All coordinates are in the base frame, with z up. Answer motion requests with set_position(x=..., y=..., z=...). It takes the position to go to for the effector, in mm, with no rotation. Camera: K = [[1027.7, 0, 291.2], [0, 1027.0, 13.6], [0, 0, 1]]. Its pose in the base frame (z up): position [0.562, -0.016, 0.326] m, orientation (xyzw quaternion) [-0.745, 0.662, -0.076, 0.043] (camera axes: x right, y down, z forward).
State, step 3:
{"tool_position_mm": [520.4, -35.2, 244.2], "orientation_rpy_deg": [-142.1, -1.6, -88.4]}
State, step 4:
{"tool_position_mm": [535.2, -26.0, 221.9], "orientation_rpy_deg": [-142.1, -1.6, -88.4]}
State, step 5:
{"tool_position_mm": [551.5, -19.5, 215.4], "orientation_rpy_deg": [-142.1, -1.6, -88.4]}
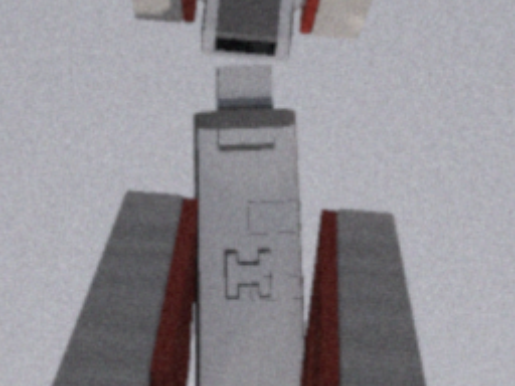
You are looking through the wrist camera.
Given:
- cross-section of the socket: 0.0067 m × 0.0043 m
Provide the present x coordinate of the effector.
551.5
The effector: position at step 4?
[535.2, -26.0, 221.9]
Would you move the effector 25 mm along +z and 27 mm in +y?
set_position(x=551.5, y=7.5, z=240.4)
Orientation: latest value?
[-142.1, -1.6, -88.4]
